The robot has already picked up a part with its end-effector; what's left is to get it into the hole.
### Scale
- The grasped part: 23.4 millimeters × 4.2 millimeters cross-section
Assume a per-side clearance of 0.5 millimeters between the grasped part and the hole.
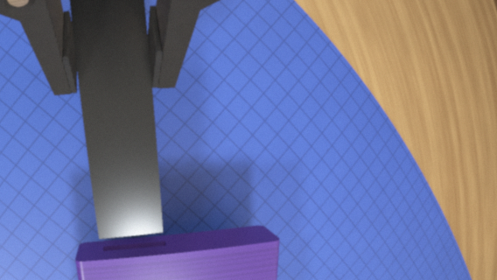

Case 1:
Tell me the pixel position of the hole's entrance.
(134, 246)

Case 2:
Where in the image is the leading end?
(130, 233)

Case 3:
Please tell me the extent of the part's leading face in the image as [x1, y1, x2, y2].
[99, 227, 162, 239]

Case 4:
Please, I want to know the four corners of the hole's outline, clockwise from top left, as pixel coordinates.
(103, 246), (165, 240), (166, 245), (103, 251)

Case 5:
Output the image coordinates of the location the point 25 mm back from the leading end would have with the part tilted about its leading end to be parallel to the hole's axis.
(125, 166)

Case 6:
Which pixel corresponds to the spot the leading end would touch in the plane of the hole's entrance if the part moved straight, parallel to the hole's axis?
(132, 250)

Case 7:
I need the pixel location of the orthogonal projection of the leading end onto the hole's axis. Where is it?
(133, 229)

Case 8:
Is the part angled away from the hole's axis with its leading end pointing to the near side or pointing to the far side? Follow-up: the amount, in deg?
Far side, 8°

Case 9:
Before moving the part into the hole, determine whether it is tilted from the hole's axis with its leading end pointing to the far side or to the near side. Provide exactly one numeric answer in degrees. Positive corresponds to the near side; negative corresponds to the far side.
-8

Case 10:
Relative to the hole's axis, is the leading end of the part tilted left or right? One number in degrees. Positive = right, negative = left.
1

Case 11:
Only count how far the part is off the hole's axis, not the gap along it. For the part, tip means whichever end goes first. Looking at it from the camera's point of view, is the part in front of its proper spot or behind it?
front

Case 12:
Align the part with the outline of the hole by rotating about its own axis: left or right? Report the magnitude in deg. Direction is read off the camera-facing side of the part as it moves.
0°

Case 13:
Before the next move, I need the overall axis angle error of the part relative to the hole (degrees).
8°
